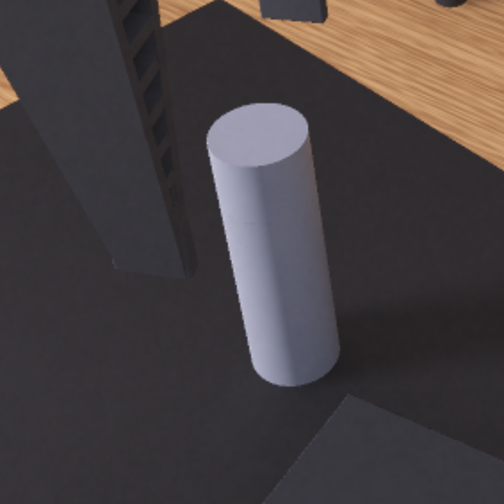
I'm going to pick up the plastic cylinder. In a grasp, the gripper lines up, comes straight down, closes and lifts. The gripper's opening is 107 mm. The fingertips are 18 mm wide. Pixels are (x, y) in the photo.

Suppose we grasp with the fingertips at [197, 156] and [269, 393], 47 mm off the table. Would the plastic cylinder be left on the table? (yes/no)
no
